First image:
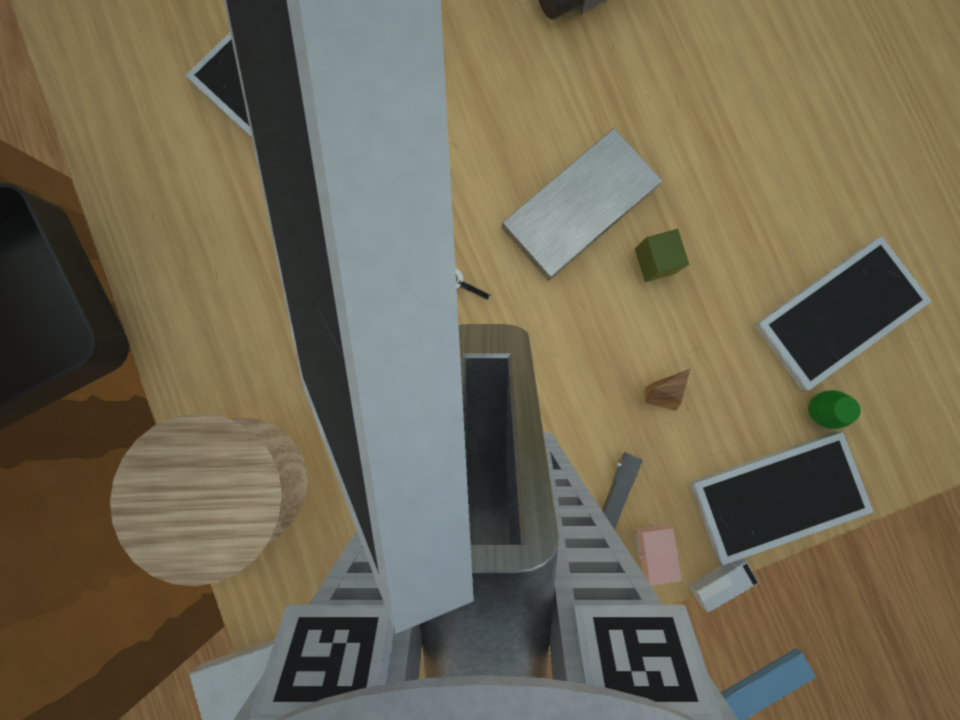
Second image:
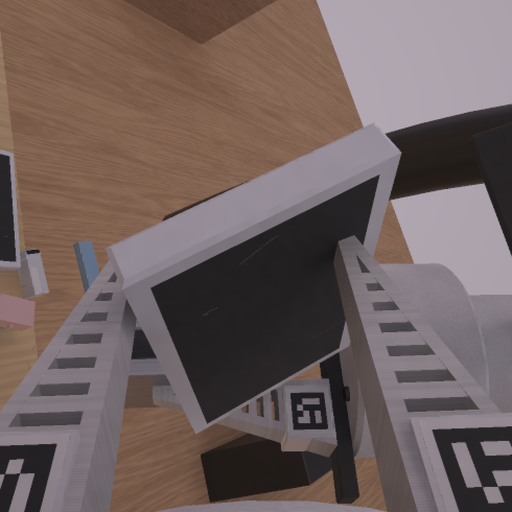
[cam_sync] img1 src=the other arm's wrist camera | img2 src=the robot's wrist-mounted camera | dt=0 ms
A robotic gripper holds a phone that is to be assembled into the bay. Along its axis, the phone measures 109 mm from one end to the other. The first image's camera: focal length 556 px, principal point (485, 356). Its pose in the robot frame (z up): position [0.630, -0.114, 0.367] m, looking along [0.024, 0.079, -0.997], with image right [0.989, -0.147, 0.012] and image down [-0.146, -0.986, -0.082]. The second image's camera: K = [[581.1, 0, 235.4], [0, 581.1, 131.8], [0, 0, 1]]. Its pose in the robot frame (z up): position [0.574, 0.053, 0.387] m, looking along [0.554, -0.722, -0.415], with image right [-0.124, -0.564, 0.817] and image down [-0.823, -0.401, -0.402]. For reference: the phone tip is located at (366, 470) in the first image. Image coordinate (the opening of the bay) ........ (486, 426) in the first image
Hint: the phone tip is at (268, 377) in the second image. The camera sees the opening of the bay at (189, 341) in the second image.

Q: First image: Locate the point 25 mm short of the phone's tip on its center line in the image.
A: (340, 308)
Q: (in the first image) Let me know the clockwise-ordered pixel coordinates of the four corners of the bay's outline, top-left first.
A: (465, 355), (508, 355), (521, 541), (453, 541)
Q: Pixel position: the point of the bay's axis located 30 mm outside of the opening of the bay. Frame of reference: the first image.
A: (487, 284)
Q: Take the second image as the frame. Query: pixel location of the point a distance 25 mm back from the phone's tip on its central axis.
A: (267, 351)
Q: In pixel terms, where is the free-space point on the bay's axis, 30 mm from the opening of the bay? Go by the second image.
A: (182, 305)
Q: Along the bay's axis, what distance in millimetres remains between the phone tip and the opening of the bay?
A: 12.2 mm
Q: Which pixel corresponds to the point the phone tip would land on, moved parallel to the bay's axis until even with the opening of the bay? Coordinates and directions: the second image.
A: (268, 388)
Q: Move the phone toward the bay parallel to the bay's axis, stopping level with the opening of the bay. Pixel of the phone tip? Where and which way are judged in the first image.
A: (374, 531)
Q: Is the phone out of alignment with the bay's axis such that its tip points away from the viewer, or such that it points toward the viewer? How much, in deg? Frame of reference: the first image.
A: 2° toward
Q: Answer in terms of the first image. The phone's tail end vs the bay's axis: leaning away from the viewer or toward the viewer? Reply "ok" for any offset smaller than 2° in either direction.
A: away
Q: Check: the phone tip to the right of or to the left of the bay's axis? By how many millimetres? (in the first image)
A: 20.3 mm left
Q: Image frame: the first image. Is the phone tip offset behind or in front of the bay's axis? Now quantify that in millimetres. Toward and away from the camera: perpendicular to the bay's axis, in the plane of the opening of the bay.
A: 24.9 mm in front
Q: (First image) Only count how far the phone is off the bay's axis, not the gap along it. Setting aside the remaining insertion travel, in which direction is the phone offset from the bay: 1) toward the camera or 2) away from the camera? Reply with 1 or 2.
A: 1
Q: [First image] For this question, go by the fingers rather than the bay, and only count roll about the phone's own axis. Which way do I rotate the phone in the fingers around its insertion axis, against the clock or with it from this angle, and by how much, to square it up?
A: With the clock, 26°
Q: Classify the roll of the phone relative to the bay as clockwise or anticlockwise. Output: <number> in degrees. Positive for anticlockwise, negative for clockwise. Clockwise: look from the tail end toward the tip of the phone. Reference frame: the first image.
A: 26
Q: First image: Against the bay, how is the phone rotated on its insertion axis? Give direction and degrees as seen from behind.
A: Anticlockwise 26°
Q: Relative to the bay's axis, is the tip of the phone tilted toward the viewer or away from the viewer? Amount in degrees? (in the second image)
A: 1° away
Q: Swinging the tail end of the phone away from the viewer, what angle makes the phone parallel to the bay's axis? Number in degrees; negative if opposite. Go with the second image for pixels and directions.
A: 1
